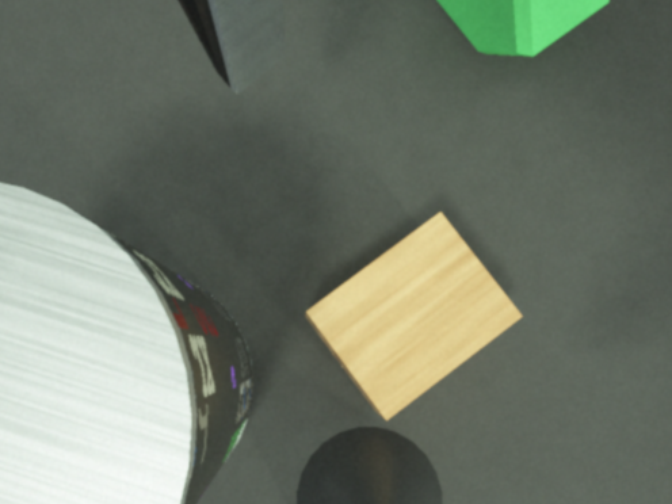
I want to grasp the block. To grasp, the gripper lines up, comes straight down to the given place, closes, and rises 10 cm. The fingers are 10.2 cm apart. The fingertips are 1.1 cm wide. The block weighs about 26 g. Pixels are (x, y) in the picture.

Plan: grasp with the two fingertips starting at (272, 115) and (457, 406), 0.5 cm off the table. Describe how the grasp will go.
It's held firmly, and lifts cleanly.
